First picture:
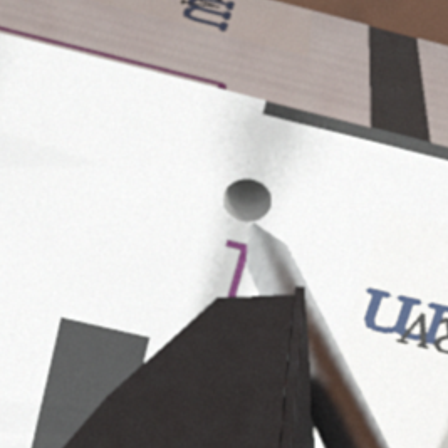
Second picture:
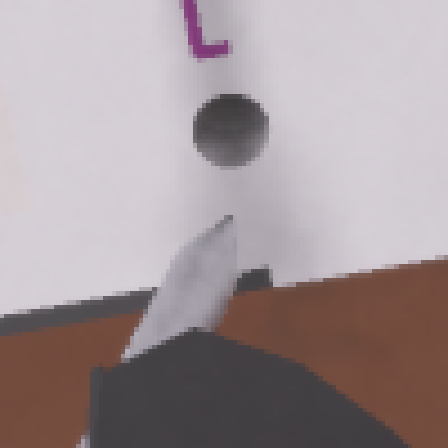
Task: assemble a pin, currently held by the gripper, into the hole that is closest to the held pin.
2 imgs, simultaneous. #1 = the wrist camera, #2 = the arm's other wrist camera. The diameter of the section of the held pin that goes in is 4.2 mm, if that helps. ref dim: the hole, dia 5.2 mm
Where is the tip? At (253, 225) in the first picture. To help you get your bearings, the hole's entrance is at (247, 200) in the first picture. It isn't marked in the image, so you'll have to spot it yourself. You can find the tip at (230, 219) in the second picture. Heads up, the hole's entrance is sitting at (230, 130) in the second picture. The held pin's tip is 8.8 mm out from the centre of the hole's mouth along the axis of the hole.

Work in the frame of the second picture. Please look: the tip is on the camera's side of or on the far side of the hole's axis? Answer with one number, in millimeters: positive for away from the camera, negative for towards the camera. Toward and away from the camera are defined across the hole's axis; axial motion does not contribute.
2.7
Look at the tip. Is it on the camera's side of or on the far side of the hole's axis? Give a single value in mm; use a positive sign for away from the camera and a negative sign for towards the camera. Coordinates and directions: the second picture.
2.7
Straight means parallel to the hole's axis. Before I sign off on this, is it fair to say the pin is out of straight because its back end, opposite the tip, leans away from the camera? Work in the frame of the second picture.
Yes
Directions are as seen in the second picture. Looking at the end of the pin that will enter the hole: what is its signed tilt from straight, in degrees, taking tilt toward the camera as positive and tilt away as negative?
7.4°
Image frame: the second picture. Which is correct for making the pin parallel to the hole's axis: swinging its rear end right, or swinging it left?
Right
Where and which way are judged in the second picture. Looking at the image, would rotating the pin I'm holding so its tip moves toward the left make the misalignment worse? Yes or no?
No
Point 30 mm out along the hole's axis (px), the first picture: (211, 391)
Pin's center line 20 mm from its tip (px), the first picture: (309, 346)
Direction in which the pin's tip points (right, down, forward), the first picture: [-0.33, -0.31, 0.89]
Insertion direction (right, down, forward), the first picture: [-0.01, -0.34, 0.94]
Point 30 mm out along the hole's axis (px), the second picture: (249, 319)
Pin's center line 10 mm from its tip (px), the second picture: (189, 303)
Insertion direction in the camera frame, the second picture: [0.02, -0.51, 0.86]
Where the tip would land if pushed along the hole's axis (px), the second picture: (225, 169)
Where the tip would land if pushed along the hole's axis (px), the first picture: (260, 180)
